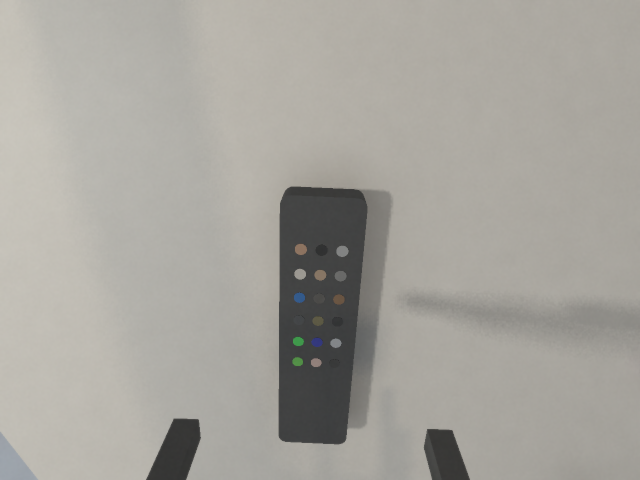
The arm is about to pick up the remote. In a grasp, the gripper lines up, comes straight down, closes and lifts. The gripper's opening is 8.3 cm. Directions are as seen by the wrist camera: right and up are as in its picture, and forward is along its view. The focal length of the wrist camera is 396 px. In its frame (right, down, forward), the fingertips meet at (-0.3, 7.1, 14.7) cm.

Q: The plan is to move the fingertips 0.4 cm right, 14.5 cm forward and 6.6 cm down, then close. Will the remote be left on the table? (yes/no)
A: no

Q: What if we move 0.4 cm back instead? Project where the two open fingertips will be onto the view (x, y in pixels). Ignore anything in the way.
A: (197, 431) and (427, 441)

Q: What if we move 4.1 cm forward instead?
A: (226, 385) and (401, 393)
